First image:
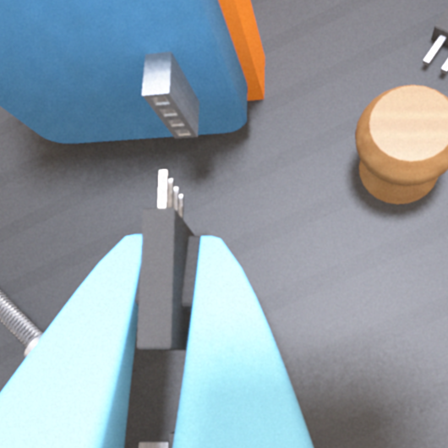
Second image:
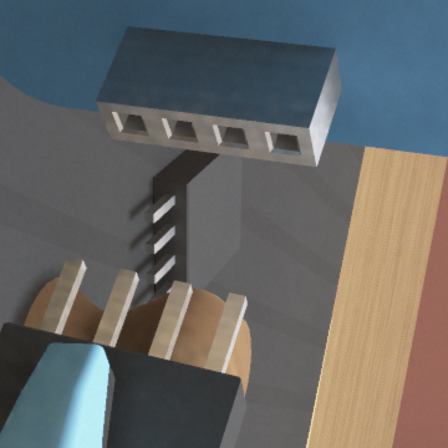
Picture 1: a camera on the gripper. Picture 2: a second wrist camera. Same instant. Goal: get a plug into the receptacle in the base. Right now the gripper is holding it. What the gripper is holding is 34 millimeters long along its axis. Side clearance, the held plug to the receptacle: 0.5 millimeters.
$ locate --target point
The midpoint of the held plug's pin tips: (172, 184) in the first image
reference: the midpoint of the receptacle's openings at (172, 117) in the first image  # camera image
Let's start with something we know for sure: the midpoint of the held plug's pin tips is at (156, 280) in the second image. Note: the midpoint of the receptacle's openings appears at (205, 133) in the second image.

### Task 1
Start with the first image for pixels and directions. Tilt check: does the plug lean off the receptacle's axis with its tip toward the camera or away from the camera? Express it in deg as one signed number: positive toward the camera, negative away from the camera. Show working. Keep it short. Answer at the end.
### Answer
If it were straight, the plug would be seen about 71° from end-on
It's seen about 70° from end-on
Its back end leans 71 - 70 = 1° toward the camera, so its tip points away from the camera
Final answer: -1
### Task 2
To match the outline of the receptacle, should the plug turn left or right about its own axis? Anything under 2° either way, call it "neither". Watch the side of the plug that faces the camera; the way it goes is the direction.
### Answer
Left
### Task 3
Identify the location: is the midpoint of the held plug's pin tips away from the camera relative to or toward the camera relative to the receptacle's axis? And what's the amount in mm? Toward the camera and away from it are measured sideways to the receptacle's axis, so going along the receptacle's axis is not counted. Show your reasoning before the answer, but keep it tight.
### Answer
The first image: tip at (172, 184), receptacle at (172, 117)
The second image: tip at (156, 280), receptacle at (205, 133)
Let g be the gap along the axis, d the offset away from the first image's camera, and s the offset to the right in the first image
s ≈ 1.0 mm
In the first image it looks 13.8 mm out along the axis: 0.9 g + 0.44 d = 13.8
In the second image it looks 0.5 mm across the axis (right is positive): -1.0 d + 0.06 s = 0.5
Solving: g = 15.5 mm, d = -0.4 mm
Final answer: Toward, 0.4 mm
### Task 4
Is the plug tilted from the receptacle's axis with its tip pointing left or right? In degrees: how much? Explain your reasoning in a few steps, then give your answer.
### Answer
Tip at (172, 184)
30 mm back along its center line: (168, 328)
If it were straight, that would be at (163, 328)
The difference has a component of 4.6 px right
At about 5.09 px/mm, that's 4.6 / 5.09 = 0.9 mm
Its back end leans asin(0.9 / 30) = 2° that way, so its tip points left
Final answer: Left, 2°
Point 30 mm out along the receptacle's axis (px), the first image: (163, 251)
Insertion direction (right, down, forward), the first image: [0.03, -0.97, 0.24]
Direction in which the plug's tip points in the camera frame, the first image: [0.00, -0.97, 0.25]
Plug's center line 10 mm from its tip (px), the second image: (120, 379)
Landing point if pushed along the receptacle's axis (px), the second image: (208, 141)
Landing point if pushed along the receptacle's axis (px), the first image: (176, 117)
